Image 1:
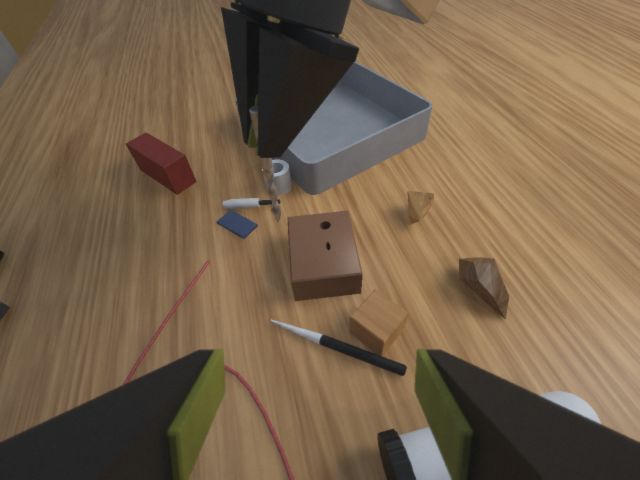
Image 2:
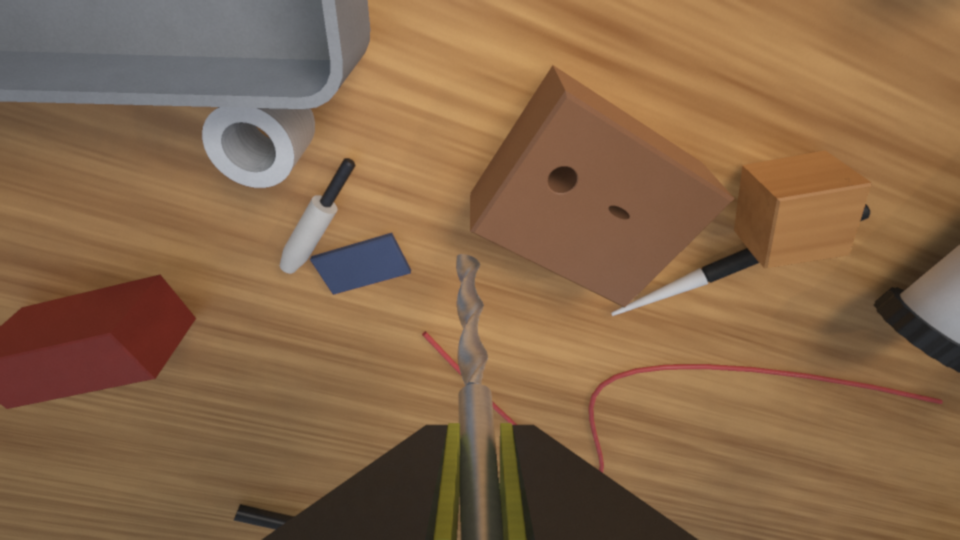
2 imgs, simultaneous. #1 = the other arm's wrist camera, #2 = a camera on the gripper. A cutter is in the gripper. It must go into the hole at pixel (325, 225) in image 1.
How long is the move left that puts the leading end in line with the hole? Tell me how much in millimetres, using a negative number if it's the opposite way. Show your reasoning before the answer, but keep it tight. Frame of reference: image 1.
Leading end at (277, 218), hole at (325, 225)
Gap along the axis ≈ 2.0 mm
Pushed straight in, it lands at (277, 220)
Its miss has a component of 46.1 px left
Scale that way ≈ 1.4 px/mm
Offset = 46.1 / 1.4 = 32.9 mm
Answer: -32.9
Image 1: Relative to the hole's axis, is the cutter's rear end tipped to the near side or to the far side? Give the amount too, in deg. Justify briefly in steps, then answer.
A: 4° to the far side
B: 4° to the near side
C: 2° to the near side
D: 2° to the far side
If it were straight, the cutter would be seen about 44° from end-on
It's seen about 42° from end-on
Its rear end leans 44 - 42 = 2° to the near side, so its leading end points to the far side
Answer: C
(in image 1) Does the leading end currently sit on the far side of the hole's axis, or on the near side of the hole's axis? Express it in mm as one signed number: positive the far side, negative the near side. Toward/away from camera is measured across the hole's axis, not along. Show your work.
Image 1: leading end at (277, 218), hole at (325, 225)
Image 2: leading end at (467, 259), hole at (562, 180)
Let g be the gap along the axis, d the offset away from image 1's camera, and s the offset to the right in image 1
s ≈ -33.0 mm
In image 1 it looks 6.9 mm out along the axis: 0.67 g + 0.74 d + 0.07 s = 6.9
In image 2 it looks 12.4 mm out along the axis: 0.47 g - 0.68 d - 0.57 s = 12.4
Solving: g = 1.9 mm, d = 10.7 mm
Answer: 10.7
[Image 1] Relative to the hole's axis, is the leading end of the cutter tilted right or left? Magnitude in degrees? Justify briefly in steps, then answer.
Leading end at (277, 218)
50 mm back along its center line: (266, 164)
If it were straight, that would be at (265, 162)
The difference has a component of 1.3 px right
At about 1.65 px/mm, that's 1.3 / 1.65 = 0.8 mm
Its rear end leans asin(0.8 / 50) = 1° that way, so its leading end points left
Answer: left, 1°
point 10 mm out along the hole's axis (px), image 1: (324, 215)
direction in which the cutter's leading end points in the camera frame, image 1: [0.03, 0.61, 0.79]
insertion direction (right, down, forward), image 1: [0.05, 0.64, 0.77]
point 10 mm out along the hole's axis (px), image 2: (568, 198)
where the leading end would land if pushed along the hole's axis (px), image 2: (468, 255)
